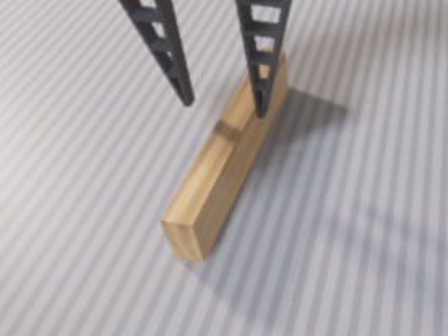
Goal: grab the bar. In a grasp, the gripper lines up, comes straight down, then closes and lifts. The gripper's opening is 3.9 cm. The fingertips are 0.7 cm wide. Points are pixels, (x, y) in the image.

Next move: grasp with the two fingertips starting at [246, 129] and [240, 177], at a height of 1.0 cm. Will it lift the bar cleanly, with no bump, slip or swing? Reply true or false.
false
